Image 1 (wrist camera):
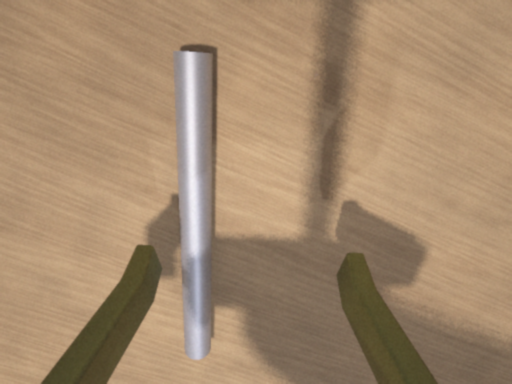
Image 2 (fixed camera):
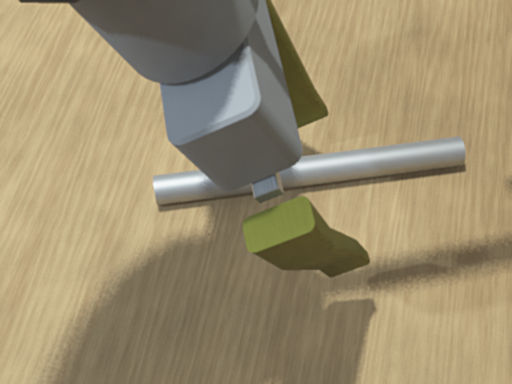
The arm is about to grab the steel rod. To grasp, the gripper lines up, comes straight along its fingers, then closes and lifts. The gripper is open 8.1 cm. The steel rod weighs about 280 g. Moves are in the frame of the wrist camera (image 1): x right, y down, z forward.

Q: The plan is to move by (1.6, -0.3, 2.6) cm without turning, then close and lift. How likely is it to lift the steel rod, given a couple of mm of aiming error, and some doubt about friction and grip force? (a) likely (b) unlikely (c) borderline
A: b

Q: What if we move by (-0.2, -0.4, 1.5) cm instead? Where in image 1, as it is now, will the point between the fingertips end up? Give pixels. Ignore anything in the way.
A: (245, 246)

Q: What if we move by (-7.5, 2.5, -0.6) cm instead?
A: (72, 324)

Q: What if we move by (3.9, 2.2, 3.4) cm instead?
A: (321, 287)
